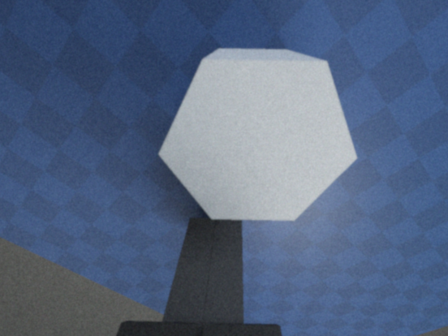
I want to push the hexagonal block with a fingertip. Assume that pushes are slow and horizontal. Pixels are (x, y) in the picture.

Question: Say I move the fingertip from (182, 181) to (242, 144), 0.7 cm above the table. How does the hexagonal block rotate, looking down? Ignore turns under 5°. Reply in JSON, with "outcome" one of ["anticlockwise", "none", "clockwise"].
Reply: {"outcome": "anticlockwise"}
